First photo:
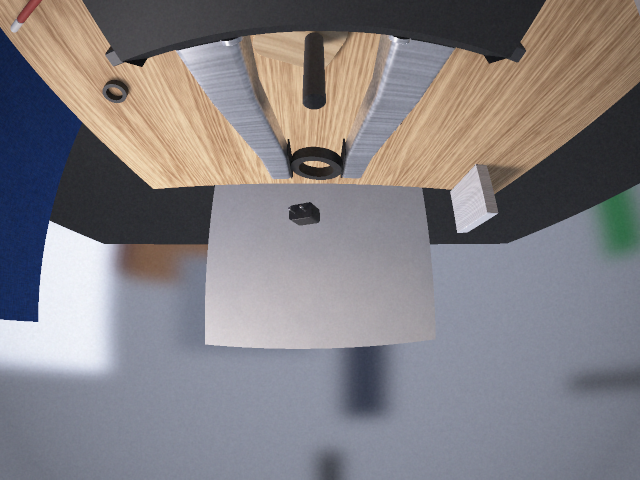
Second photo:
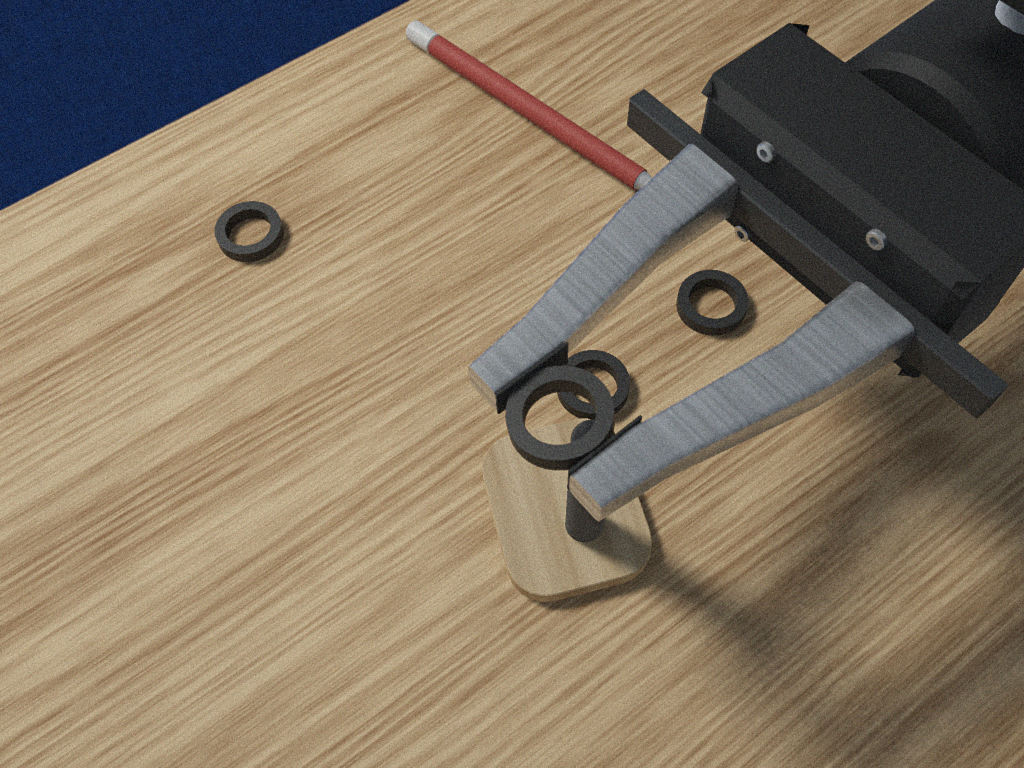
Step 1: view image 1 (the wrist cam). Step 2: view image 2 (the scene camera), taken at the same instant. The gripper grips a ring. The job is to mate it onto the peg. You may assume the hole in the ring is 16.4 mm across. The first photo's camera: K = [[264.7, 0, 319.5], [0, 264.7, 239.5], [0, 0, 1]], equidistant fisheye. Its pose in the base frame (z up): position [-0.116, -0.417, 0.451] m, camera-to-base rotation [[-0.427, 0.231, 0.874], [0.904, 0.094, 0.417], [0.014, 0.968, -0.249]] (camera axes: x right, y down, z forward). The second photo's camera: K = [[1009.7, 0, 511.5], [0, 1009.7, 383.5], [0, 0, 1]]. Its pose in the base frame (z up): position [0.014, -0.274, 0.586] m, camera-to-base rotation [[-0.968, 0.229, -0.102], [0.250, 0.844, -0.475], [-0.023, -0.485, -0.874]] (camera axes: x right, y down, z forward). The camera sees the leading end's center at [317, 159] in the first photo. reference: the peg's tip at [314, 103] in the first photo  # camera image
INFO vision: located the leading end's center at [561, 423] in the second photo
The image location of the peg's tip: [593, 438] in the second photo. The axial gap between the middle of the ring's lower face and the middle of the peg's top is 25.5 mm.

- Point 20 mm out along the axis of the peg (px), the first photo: [314, 134]
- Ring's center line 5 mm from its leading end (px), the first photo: [316, 168]
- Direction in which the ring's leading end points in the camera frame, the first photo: [0.09, -0.98, 0.20]
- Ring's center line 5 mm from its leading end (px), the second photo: [559, 412]
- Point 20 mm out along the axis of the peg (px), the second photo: [597, 400]
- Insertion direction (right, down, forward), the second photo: [0.02, 0.49, 0.87]
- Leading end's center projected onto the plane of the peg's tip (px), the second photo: [559, 470]
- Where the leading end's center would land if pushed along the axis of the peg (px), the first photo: [316, 119]

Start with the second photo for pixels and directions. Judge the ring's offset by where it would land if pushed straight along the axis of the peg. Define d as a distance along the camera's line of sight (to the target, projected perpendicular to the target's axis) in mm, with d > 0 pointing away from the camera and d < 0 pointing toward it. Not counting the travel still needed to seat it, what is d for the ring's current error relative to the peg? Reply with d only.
-10

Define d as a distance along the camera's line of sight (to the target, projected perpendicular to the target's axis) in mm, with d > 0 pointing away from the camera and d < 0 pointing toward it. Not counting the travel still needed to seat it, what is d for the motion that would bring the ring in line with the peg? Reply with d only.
10

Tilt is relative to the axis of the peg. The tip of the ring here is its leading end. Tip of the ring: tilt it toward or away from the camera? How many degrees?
Away, 2°

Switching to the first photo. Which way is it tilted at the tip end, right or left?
right
